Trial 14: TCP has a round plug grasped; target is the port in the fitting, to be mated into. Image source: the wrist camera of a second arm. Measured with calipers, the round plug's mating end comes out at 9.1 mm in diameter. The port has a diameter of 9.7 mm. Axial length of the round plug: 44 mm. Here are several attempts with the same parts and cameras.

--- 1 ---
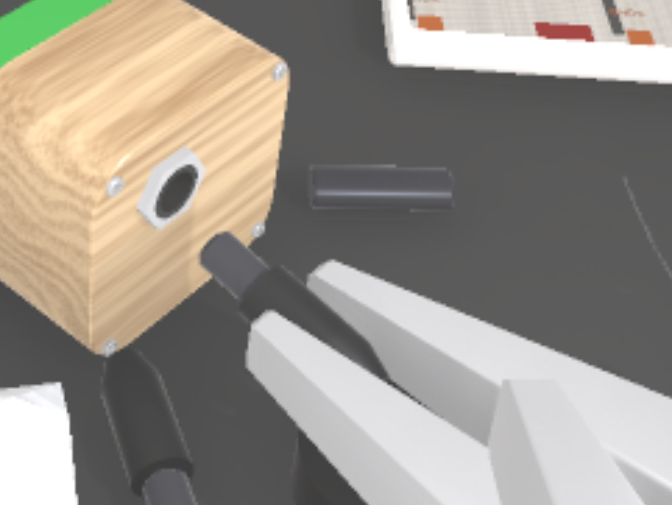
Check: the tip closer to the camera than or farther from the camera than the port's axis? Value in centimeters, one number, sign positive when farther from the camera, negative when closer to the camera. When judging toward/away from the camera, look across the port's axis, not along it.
0.5
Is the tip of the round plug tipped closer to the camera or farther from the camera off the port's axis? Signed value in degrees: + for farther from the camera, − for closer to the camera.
-8.7
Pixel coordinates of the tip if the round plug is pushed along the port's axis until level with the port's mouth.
[172, 217]

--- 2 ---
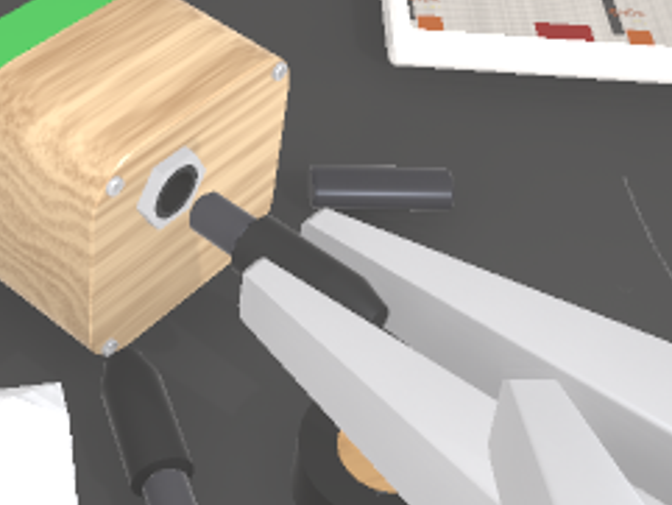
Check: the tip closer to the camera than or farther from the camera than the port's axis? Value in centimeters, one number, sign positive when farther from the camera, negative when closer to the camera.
0.0
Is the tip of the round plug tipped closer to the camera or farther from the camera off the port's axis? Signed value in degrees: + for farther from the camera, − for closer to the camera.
0.0
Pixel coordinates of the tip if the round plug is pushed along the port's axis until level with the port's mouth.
[176, 191]

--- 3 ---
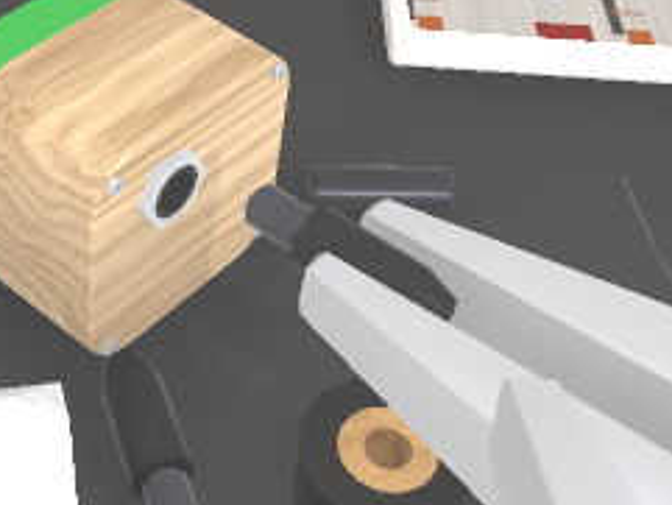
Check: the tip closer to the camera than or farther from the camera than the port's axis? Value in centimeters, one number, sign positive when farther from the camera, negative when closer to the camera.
-0.4
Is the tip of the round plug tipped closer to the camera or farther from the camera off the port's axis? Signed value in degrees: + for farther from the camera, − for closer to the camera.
1.5
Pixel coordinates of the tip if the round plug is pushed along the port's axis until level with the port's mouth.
[188, 157]

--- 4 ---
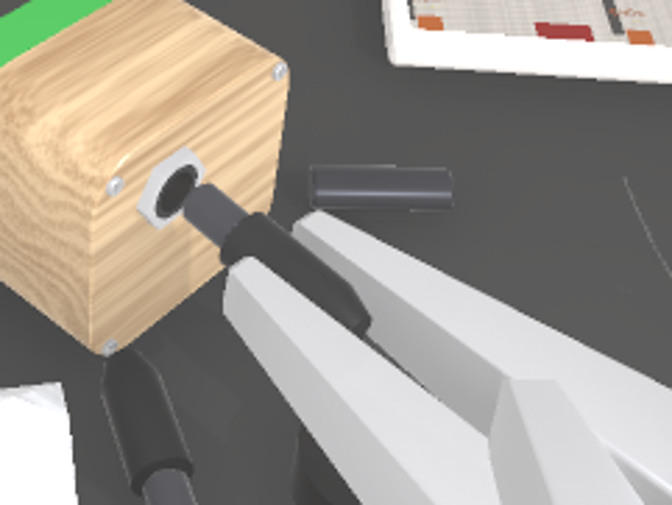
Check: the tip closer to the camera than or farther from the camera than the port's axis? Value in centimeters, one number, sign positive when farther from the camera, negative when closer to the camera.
-0.1
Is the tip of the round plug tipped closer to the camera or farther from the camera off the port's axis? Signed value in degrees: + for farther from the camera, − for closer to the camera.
0.1
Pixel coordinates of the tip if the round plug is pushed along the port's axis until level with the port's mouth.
[176, 185]

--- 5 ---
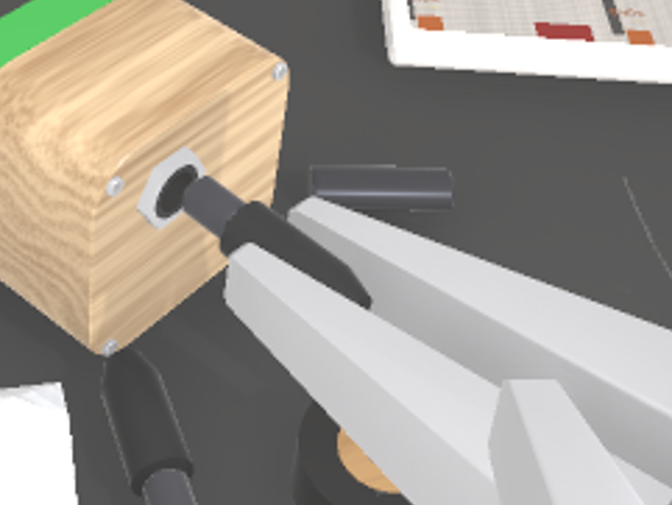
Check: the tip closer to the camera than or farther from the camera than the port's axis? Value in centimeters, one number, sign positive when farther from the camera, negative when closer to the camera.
0.2
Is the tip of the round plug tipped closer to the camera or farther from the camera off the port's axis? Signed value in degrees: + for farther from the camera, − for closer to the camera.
2.6
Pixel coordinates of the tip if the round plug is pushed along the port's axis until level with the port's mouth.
[185, 185]

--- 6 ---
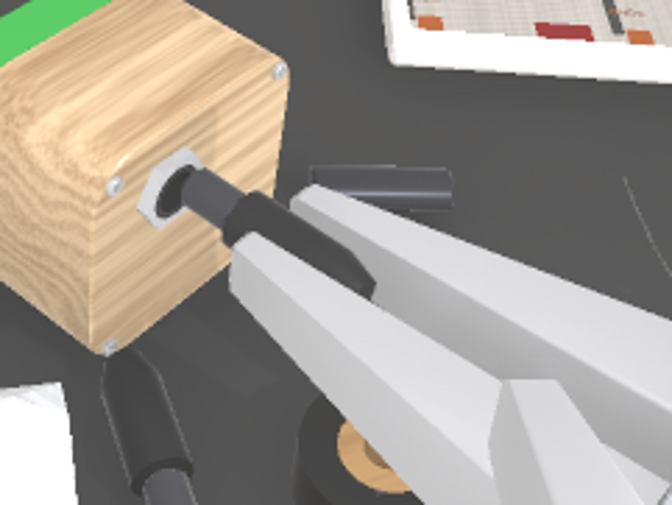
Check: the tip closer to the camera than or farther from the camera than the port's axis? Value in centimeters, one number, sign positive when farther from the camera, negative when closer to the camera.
0.3
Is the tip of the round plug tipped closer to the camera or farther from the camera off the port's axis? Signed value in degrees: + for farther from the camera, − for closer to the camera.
0.0
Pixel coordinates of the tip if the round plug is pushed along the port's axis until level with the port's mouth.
[190, 183]

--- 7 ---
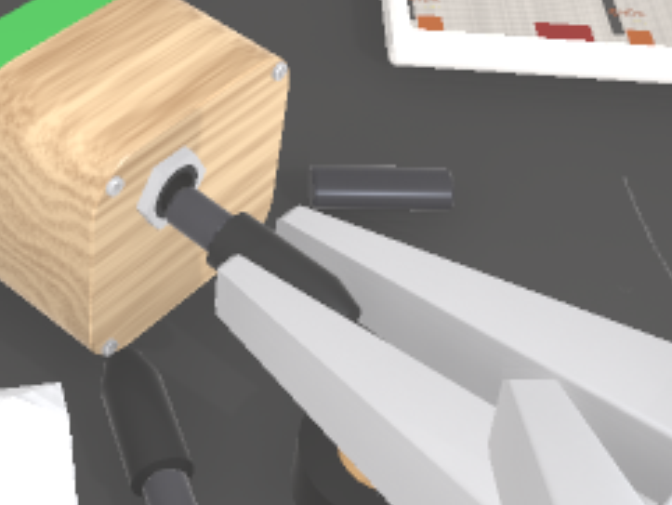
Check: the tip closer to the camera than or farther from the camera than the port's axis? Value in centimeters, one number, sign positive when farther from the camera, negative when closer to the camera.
0.1
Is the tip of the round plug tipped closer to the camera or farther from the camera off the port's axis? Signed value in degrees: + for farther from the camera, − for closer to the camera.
-2.3
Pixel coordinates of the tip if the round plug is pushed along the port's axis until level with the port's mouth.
[173, 199]

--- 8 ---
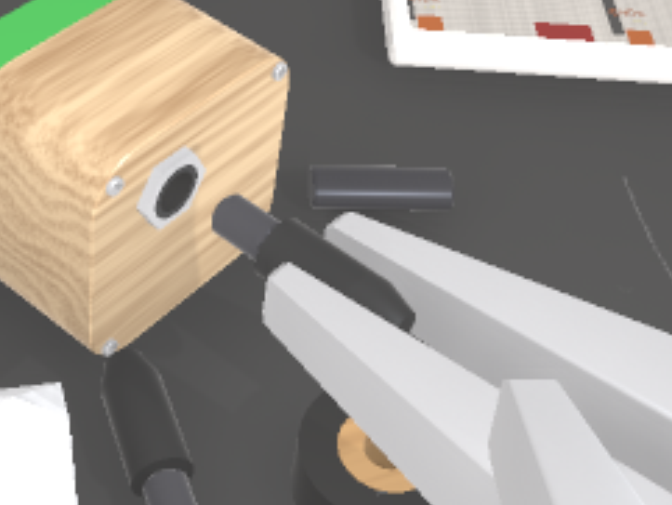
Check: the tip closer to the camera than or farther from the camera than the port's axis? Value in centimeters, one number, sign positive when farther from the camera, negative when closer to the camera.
-0.2
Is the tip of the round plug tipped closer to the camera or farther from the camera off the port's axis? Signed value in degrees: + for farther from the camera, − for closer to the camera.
0.4
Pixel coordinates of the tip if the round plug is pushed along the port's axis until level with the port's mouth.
[178, 180]
